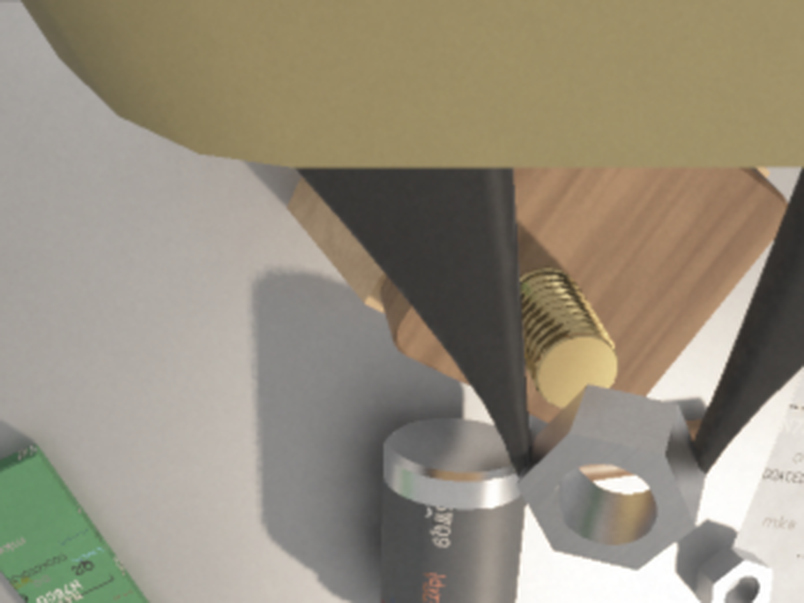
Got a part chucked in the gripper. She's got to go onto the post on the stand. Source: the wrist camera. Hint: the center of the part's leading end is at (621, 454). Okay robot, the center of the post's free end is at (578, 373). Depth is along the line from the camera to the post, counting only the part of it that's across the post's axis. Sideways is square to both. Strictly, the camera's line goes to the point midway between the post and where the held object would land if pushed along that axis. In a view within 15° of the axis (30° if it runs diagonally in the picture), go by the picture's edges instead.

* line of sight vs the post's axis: 36°
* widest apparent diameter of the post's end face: 82 px
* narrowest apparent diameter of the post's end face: 66 px

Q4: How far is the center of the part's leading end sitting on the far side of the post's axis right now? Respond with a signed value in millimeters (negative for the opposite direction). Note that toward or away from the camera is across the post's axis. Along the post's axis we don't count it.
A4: 5.5

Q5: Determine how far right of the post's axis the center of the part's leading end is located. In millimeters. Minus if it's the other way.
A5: 0.2
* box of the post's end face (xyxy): [538, 337, 616, 407]
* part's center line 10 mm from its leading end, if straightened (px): (640, 490)

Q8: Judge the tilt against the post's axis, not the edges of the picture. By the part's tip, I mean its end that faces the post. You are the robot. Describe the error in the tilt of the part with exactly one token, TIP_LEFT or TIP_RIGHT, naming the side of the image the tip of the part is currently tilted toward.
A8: TIP_RIGHT

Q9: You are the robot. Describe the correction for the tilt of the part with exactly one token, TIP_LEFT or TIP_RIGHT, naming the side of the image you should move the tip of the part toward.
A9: TIP_LEFT
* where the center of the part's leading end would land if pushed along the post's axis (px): (590, 394)
